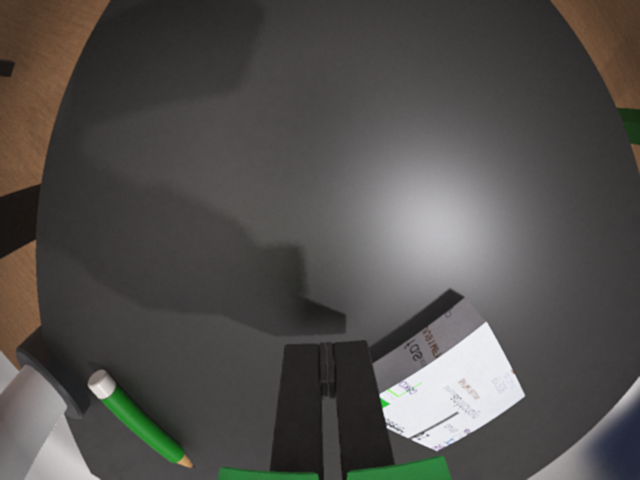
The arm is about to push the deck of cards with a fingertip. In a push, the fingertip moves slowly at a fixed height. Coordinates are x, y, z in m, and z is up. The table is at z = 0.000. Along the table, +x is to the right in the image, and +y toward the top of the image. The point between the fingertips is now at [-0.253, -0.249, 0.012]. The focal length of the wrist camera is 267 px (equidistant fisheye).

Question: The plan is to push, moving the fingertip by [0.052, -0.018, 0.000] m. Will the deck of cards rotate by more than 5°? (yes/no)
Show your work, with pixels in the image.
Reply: The push goes from [326, 351] to [436, 370].
In the image, it goes mostly right.
The center of mass is at [451, 393].
The push's line passes above the center of mass.
Pushing right, above the center of mass, turns it clockwise.
Answer: yes

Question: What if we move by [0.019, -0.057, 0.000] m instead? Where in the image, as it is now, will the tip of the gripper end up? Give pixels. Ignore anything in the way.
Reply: [360, 421]
